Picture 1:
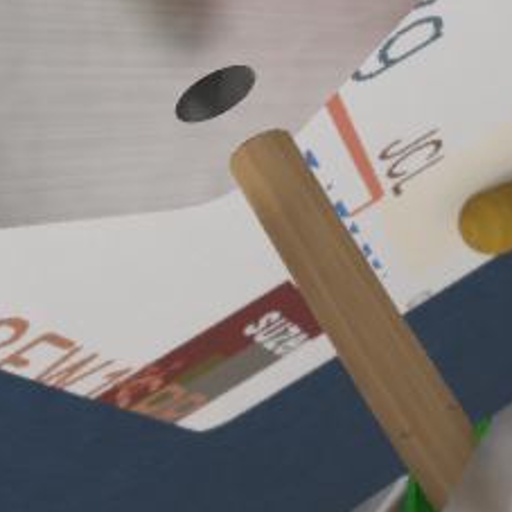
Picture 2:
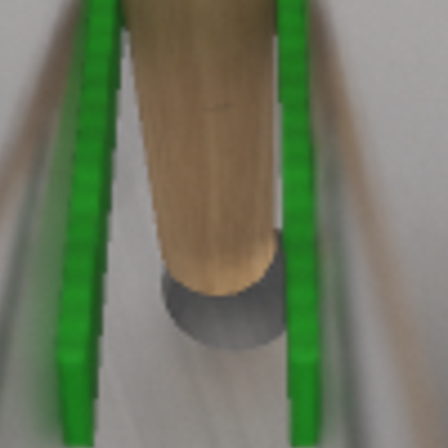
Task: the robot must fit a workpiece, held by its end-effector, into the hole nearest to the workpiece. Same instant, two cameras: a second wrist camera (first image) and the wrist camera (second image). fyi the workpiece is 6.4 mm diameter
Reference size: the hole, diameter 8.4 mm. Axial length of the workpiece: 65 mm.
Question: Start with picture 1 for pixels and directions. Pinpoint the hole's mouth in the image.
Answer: (215, 94)
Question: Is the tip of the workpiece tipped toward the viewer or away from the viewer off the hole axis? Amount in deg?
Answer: 0°
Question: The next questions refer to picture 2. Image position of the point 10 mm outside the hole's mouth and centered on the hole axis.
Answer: (232, 230)
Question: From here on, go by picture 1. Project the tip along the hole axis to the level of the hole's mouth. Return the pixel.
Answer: (224, 89)
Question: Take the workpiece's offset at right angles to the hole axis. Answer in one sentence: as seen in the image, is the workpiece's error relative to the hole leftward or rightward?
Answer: Its error is rightward.
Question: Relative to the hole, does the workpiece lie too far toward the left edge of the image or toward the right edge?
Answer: It lies too far toward the right edge.
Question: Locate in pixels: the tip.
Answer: (258, 148)
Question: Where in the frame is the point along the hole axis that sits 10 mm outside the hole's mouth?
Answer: (265, 181)
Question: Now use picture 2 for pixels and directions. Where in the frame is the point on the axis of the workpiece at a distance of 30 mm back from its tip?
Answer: (202, 33)
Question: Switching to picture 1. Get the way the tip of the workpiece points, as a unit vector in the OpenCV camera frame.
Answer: [-0.54, -0.78, 0.32]
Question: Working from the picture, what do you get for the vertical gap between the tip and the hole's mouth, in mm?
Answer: 6.9 mm
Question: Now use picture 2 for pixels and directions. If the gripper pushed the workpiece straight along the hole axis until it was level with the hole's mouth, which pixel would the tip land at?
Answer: (220, 277)
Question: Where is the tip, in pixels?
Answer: (217, 242)
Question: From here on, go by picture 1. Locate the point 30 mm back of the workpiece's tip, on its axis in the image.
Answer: (433, 436)
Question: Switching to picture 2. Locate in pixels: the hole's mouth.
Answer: (234, 282)
